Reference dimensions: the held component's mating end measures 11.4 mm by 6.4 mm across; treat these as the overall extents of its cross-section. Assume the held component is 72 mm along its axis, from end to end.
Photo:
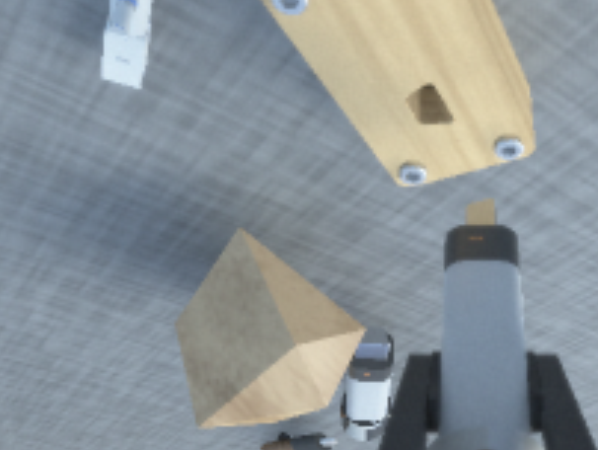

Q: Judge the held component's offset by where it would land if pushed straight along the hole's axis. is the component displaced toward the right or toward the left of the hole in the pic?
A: toward the right
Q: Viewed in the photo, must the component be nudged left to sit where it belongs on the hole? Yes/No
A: Yes
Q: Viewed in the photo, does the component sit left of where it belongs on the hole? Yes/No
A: No
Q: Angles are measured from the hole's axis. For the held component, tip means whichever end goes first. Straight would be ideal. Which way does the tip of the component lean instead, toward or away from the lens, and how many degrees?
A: Away from the lens, 12.7°
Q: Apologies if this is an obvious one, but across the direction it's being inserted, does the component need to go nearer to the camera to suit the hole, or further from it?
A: nearer
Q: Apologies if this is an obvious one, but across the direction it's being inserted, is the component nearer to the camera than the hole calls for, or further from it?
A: further
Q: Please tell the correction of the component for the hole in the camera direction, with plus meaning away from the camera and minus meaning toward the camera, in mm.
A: -10.9 mm
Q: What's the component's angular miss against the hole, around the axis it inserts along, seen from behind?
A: 21.1 degrees clockwise
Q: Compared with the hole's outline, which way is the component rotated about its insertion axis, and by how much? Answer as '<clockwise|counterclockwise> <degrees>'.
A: clockwise 21.1
